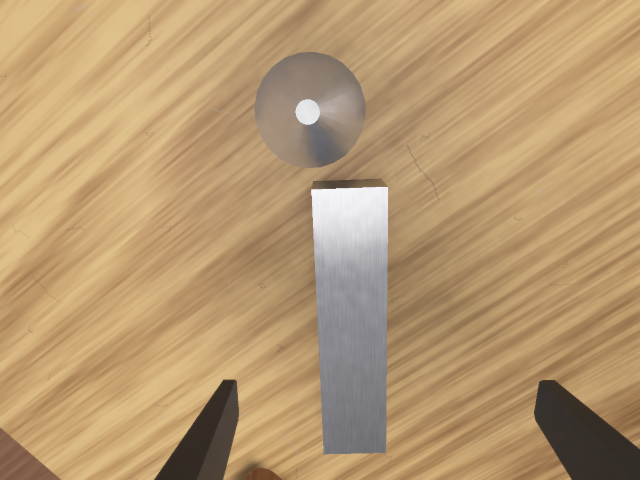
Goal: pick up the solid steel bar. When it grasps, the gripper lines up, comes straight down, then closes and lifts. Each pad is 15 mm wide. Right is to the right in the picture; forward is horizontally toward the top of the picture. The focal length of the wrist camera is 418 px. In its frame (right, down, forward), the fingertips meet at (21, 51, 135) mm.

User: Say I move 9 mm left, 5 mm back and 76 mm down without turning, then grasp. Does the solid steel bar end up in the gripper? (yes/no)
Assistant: yes

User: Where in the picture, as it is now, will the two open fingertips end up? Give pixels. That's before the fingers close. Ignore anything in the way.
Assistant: (250, 306) and (442, 306)

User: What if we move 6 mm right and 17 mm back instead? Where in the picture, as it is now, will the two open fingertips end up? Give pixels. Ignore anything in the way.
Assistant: (257, 439) and (546, 440)

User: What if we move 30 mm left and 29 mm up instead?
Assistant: (101, 467) and (473, 469)

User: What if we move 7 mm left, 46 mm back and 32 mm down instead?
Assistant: (243, 439) and (467, 440)
